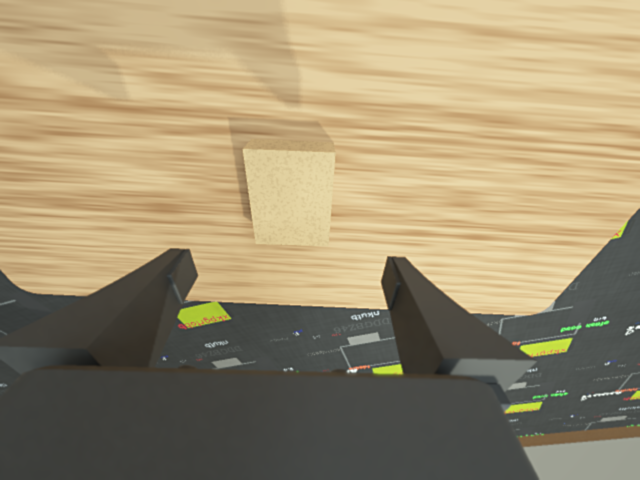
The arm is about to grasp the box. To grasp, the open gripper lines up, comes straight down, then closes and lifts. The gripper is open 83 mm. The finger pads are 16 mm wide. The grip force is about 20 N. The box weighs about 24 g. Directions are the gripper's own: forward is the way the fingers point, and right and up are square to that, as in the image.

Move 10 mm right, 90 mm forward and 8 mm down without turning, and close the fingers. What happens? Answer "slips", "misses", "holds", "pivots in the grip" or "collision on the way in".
collision on the way in

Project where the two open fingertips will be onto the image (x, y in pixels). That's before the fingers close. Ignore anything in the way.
(259, 191) and (370, 196)

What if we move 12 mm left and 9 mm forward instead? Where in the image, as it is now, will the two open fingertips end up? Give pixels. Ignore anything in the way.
(176, 249) and (355, 255)

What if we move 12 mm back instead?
(181, 283) and (389, 290)
